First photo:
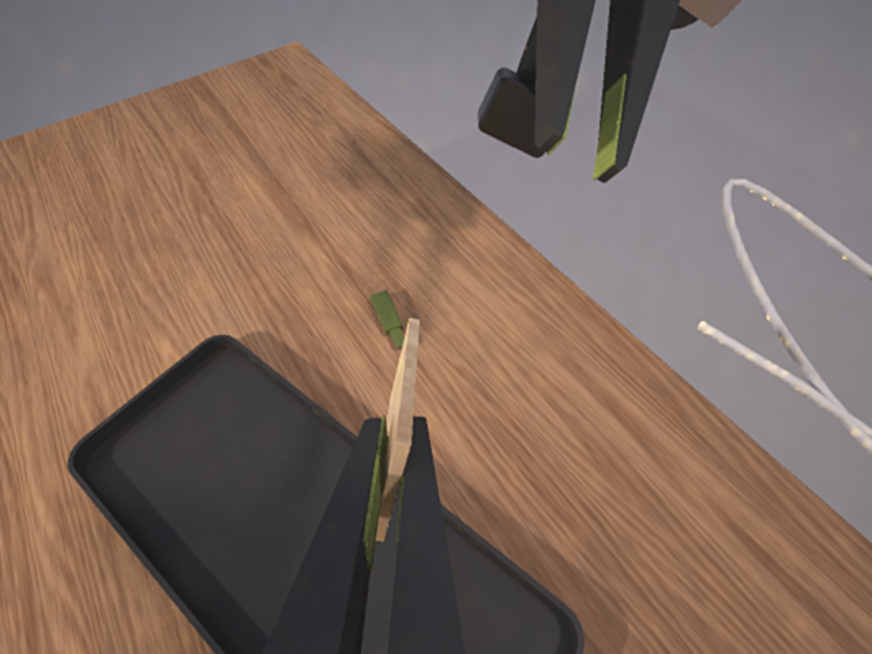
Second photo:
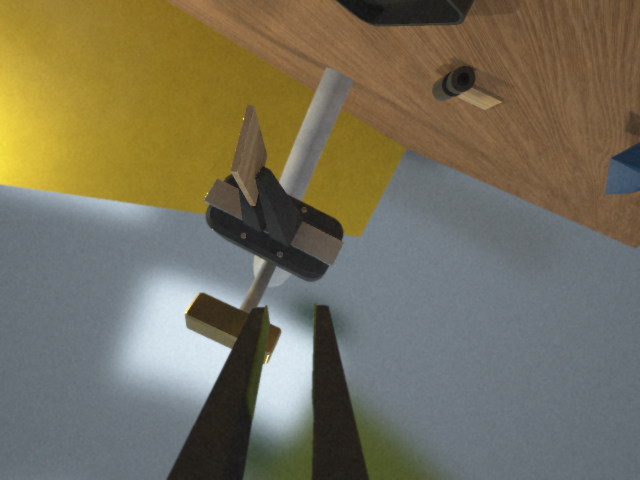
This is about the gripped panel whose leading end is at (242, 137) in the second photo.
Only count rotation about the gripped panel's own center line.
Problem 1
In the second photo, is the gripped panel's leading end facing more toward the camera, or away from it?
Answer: Toward

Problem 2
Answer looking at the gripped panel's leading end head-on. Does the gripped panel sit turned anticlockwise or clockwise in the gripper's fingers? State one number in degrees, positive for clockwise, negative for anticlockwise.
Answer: -16

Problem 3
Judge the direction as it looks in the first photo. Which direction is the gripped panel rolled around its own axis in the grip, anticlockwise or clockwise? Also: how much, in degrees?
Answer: Clockwise, 16°

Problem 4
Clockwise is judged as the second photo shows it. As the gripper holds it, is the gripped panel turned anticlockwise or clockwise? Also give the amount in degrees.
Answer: Anticlockwise, 16°
